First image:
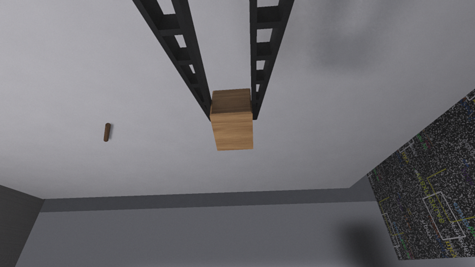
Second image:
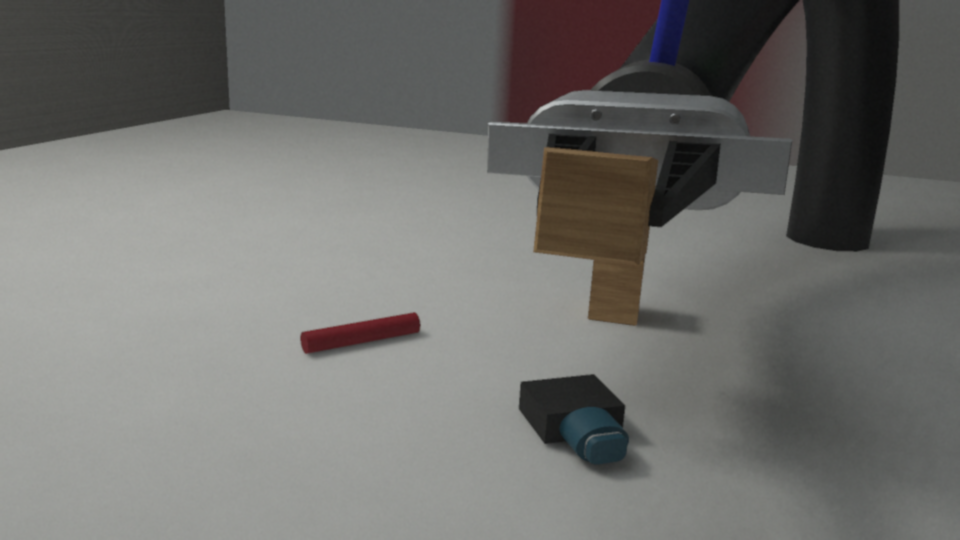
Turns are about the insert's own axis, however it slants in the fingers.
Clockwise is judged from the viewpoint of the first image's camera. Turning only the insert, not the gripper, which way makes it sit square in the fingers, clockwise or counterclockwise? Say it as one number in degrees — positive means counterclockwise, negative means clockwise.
-2
